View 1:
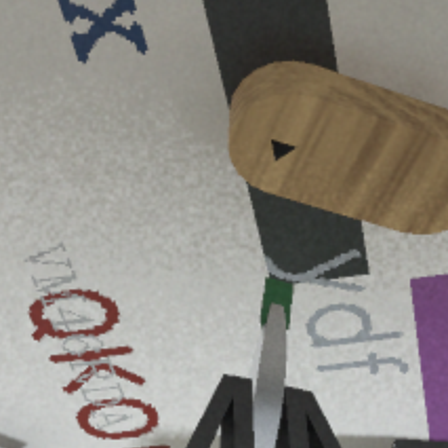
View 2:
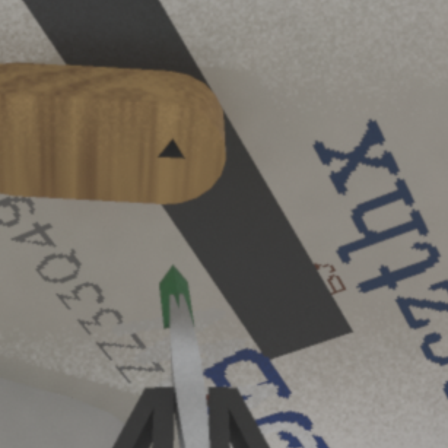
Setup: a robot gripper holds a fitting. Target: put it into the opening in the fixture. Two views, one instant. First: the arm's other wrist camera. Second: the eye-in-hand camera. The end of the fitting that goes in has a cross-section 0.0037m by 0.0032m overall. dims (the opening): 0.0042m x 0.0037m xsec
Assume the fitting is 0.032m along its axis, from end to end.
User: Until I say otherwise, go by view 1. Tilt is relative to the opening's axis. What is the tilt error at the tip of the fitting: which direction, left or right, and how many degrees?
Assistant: Right, 6°
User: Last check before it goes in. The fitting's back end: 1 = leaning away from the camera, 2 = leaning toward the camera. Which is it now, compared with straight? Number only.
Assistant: 2
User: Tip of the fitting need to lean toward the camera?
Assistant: Yes
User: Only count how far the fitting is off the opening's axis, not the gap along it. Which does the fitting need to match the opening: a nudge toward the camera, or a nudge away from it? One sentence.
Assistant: It needs a nudge toward the camera.
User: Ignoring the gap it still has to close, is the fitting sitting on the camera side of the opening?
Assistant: No
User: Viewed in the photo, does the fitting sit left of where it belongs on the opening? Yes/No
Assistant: Yes
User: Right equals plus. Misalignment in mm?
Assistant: -0.9 mm
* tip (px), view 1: (277, 286)
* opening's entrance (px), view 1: (281, 149)
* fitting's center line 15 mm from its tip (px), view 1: (265, 377)
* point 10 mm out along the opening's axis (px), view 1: (282, 192)
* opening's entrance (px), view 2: (171, 151)
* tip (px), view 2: (173, 275)
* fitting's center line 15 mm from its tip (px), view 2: (185, 369)
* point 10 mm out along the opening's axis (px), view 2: (170, 194)
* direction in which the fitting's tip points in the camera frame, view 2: [-0.10, -0.60, 0.79]
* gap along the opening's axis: 27.4 mm
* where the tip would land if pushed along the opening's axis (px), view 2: (175, 145)
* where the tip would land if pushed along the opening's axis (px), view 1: (275, 153)
